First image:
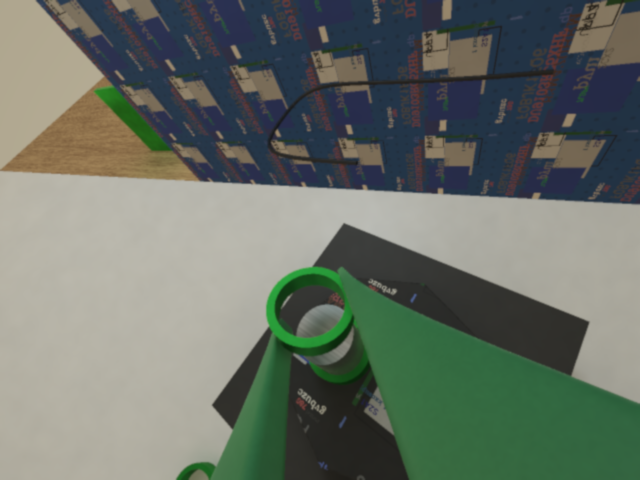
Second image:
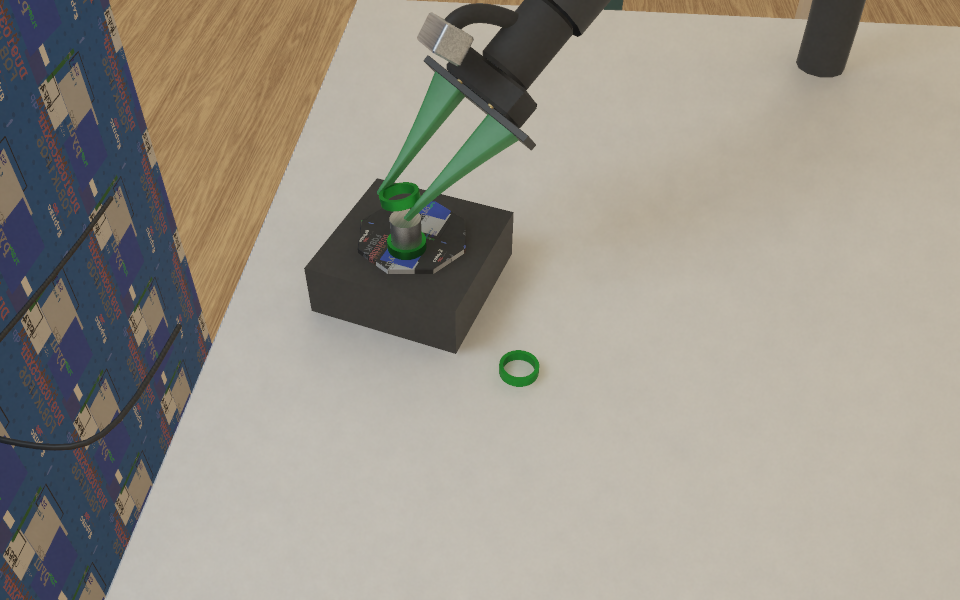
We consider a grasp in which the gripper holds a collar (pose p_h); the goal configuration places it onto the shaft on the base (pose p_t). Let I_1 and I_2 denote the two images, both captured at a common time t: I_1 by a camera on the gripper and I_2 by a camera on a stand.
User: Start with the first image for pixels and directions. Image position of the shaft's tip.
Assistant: x=324, y=333
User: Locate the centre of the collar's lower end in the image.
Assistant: x=312, y=314
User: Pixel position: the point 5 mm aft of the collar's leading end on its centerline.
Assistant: x=310, y=307
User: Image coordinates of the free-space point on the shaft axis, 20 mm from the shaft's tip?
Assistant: x=308, y=317
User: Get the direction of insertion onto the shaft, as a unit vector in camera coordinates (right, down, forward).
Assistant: [0.30, 0.53, 0.79]
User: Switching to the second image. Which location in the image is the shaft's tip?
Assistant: x=405, y=218
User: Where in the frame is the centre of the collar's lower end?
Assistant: x=401, y=201
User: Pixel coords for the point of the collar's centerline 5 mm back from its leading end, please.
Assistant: x=399, y=195
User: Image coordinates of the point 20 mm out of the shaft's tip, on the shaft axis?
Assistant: x=403, y=198
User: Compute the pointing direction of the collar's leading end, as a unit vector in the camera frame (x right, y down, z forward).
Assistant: [0.16, 0.81, 0.57]
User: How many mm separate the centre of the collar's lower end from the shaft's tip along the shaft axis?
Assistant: 17 mm
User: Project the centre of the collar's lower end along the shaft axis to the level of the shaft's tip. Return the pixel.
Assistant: x=402, y=218
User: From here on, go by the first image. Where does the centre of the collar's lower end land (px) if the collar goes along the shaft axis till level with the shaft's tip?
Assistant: x=325, y=327
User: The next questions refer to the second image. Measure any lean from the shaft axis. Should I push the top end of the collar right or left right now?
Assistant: Right
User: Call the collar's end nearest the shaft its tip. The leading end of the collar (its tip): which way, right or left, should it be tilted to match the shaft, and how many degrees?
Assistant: Left, 9°
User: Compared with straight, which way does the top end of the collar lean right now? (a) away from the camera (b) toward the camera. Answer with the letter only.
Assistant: a
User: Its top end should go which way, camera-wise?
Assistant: Toward the camera.
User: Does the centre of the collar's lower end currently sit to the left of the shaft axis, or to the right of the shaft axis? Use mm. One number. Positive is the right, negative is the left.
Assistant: -2
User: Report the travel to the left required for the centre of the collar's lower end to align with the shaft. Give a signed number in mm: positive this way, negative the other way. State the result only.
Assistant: -2
